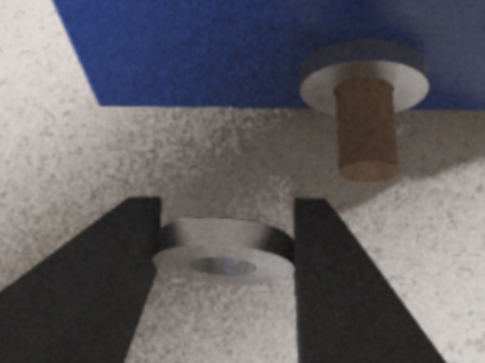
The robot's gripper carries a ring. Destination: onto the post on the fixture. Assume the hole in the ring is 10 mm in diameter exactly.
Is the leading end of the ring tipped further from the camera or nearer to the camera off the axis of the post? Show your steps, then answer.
If it were straight, the ring would be seen about 75° from end-on
It's seen about 73° from end-on
Its tail end leans 75 - 73 = 2° nearer to the camera, so its leading end points further from the camera
=> further

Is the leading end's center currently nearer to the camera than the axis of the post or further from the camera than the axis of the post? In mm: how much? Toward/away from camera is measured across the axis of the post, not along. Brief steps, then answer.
Leading end at [225, 238], post at [368, 172]
Gap along the axis ≈ 9.2 mm
Pushed straight on, it lands at [228, 180]
Its miss has a component of 7.5 px further from the camera
Scale that way ≈ 2.22 px/mm
Offset = 7.5 / 2.22 = 3.4 mm
=> 3.4 mm further

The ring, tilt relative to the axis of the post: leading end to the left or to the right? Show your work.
Leading end at [225, 238]
10 mm back along its center line: [219, 308]
If it were straight, that would be at [222, 308]
The difference has a component of 2.6 px to the left
At about 6.89 px/mm, that's 2.6 / 6.89 = 0.4 mm
Its tail end leans asin(0.4 / 10) = 2° that way, so its leading end points to the right
=> right

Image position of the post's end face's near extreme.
[371, 161]

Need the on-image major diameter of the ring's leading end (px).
138

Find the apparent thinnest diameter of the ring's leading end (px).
42

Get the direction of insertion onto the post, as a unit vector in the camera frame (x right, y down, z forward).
[0.00, -0.83, 0.56]

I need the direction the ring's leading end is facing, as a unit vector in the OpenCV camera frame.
[0.04, -0.81, 0.58]

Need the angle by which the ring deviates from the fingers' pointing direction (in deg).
54
